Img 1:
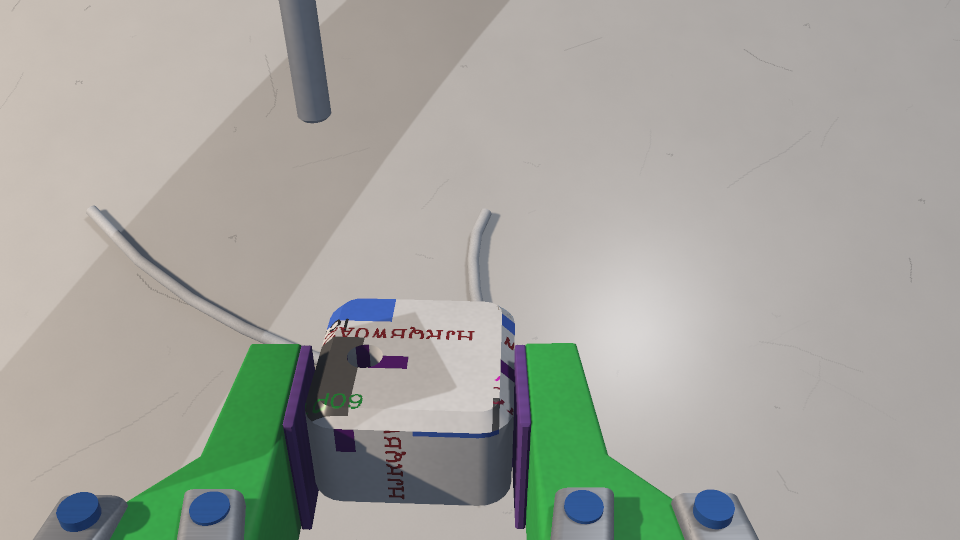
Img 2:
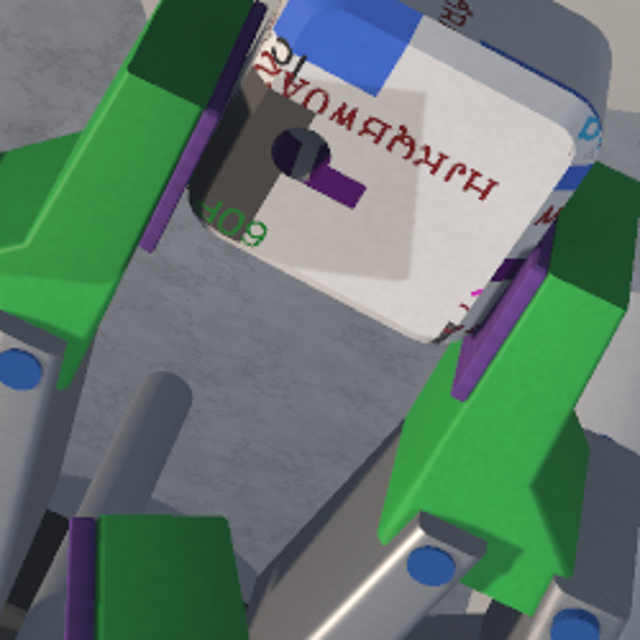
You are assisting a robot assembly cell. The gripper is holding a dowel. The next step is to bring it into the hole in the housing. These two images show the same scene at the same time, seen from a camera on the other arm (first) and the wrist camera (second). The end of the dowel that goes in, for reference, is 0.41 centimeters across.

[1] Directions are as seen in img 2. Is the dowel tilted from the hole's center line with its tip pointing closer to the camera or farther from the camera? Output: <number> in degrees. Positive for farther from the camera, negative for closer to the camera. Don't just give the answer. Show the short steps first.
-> If it were straight, the dowel would be seen about 37° from end-on
It's seen about 36° from end-on
Its back end leans 37 - 36 = 1° closer to the camera, so its tip points farther from the camera
Final answer: 1

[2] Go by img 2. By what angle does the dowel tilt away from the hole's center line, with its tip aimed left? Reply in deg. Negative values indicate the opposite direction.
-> -2

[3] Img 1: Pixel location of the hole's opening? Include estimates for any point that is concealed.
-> (364, 356)

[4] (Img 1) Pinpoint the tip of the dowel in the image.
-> (315, 118)

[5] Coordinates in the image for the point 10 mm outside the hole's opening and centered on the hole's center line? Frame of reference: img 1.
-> (359, 301)

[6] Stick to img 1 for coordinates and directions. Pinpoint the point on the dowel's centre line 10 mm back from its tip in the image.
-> (302, 37)

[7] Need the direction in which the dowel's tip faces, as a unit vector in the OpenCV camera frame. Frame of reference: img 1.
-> [0.04, 0.83, 0.55]

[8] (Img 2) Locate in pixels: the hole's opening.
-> (301, 154)

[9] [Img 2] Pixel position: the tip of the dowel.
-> (167, 391)

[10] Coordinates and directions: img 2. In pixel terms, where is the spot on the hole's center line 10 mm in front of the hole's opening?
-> (280, 212)

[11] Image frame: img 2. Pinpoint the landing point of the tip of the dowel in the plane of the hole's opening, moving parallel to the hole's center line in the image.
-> (265, 141)

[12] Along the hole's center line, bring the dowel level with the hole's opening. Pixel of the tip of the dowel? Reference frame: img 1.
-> (342, 358)
